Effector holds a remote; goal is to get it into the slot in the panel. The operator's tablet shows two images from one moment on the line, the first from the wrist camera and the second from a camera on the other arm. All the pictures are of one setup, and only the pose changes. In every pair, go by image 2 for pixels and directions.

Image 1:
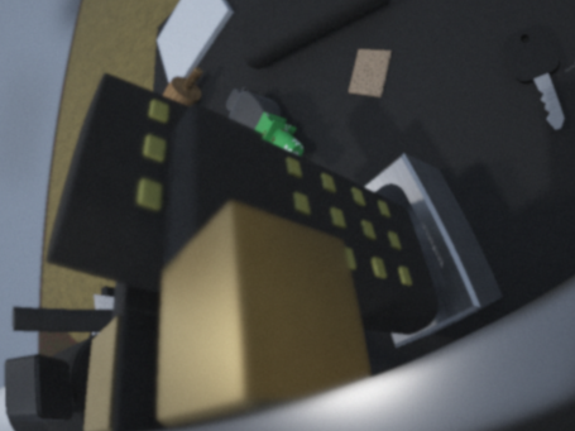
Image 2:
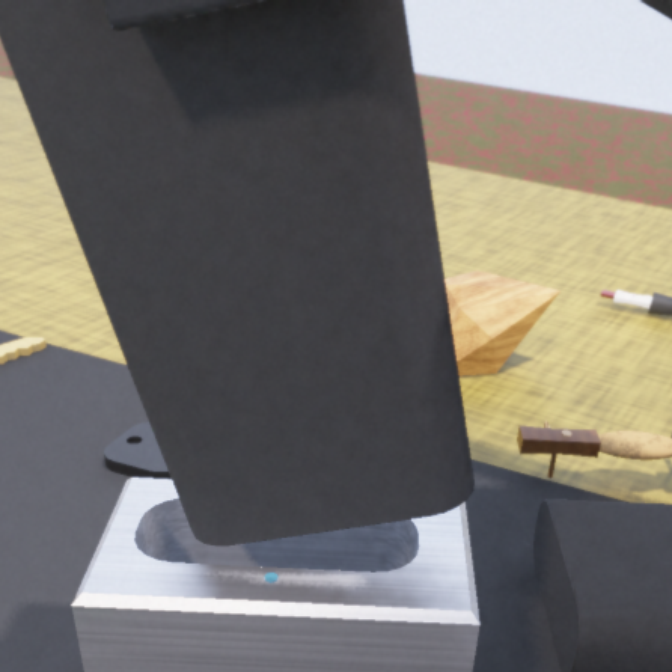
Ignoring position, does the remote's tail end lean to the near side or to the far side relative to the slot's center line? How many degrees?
0°
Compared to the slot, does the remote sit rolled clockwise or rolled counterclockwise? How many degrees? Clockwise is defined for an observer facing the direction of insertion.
0°
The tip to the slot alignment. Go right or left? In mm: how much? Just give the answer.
8.4 mm left
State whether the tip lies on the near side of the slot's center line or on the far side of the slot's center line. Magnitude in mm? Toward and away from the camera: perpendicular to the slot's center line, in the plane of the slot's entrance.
1.0 mm to the near side
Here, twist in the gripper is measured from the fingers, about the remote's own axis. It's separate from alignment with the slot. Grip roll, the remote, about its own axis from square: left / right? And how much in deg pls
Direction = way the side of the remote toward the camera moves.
0°
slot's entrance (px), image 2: (279, 533)

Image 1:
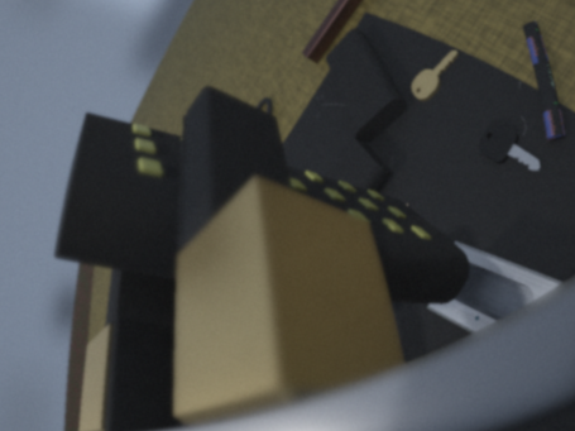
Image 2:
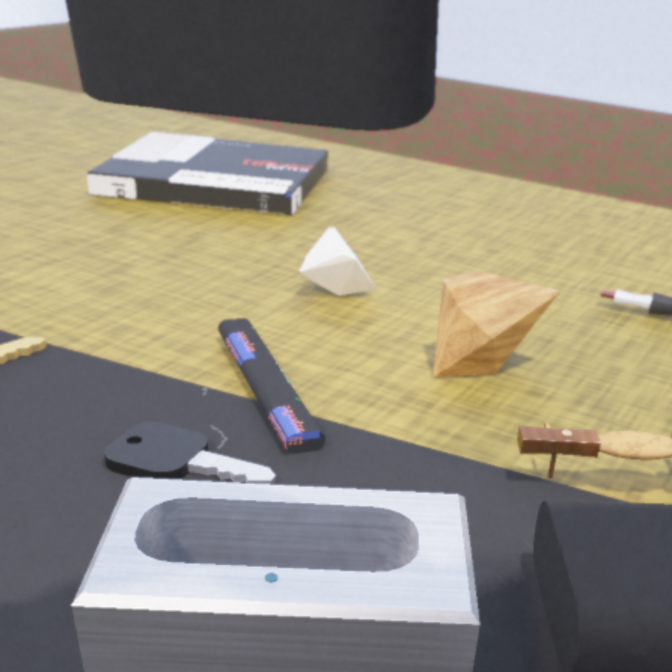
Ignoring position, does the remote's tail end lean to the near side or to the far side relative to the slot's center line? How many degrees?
6° to the near side
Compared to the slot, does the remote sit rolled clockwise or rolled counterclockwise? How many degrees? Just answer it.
15° clockwise
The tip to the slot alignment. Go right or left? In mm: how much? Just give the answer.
2.0 mm right
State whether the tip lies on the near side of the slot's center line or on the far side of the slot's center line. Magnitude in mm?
6.3 mm to the far side
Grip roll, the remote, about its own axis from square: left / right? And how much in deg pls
27° right
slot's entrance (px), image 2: (279, 533)

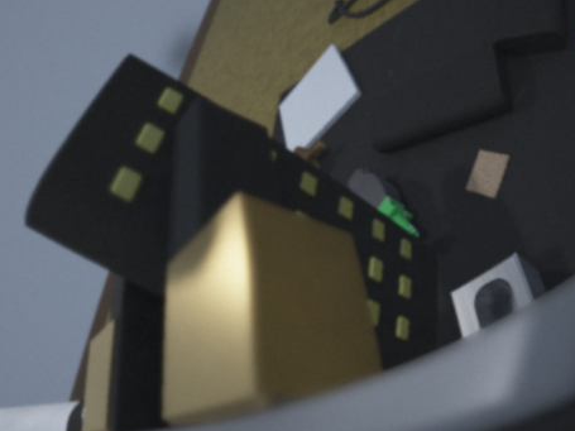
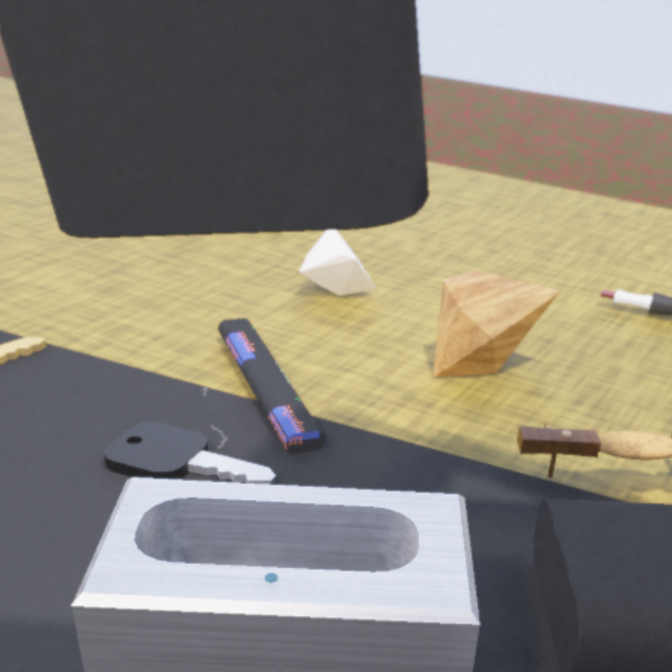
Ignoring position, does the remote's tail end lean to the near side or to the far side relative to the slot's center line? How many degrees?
1° to the far side
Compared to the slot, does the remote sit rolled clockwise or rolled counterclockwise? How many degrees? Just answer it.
11° clockwise
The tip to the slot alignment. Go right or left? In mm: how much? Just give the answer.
4.0 mm right
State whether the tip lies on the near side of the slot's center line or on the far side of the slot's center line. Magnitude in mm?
8.1 mm to the near side
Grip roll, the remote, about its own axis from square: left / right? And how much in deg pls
11° left
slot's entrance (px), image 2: (279, 533)

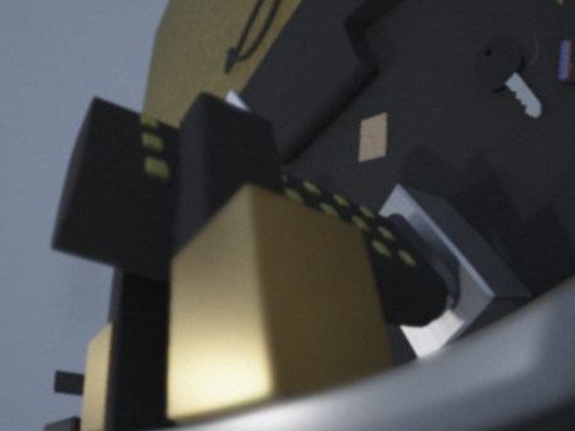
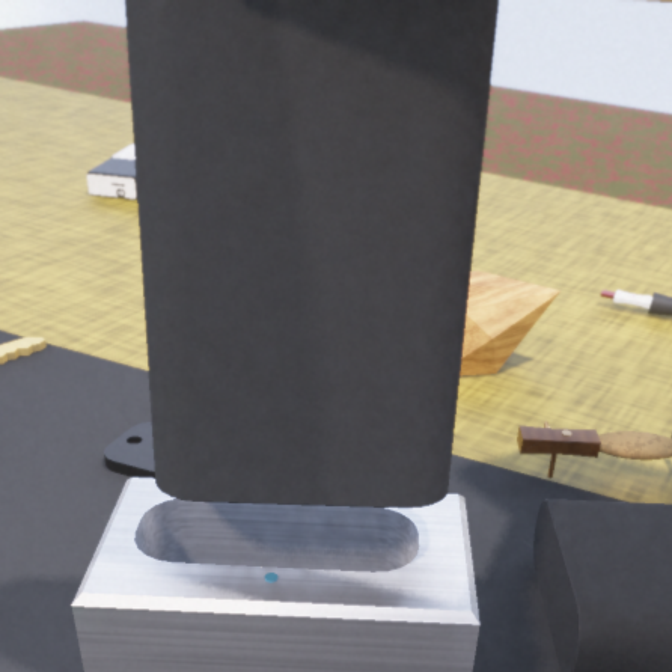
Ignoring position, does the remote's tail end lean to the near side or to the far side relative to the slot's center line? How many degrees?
7° to the far side
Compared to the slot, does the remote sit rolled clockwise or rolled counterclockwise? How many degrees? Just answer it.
3° counterclockwise
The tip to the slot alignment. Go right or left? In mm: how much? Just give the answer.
4.0 mm left
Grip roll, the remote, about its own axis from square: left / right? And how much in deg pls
21° right
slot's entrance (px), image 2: (279, 533)
